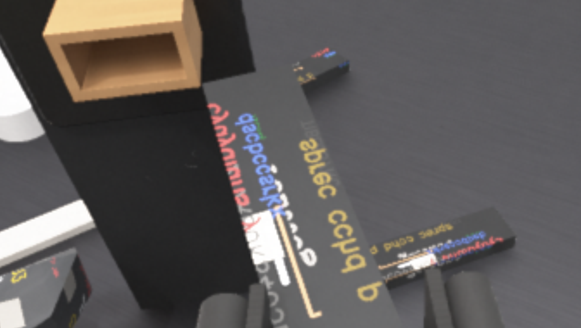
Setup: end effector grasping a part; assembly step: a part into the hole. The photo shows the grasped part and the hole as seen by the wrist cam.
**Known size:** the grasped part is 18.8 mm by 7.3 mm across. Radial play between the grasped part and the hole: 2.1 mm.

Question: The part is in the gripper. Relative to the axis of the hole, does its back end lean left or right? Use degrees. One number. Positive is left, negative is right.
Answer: -12
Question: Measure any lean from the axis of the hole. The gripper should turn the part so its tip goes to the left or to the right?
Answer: So the tip goes to the right.
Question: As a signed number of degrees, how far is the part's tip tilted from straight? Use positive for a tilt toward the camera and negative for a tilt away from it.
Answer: +6°
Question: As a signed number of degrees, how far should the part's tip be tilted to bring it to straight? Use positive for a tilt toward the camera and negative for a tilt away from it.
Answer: -6°
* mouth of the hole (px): x=126, y=62
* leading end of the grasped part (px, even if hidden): x=249, y=85
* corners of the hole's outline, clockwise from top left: x=59, y=44, x=173, y=31, x=187, y=78, x=81, y=91
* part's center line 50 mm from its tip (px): x=318, y=277
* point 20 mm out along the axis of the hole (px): x=116, y=115
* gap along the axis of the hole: 10.8 mm
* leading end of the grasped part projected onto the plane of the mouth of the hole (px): x=247, y=59
